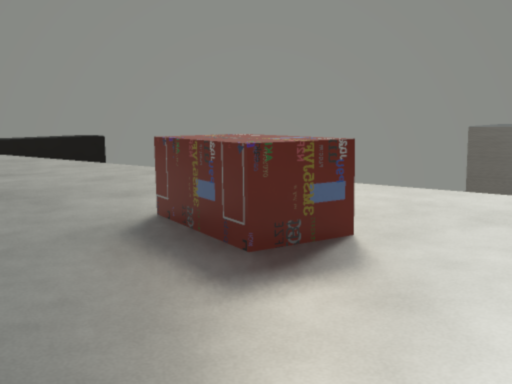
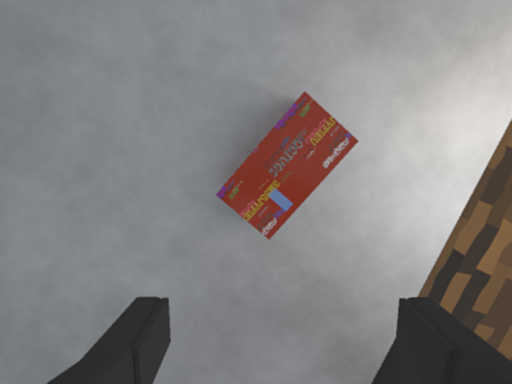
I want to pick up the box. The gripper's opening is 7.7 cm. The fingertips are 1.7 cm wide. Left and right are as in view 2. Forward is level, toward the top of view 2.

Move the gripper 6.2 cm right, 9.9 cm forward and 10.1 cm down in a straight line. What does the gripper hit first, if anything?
Nothing
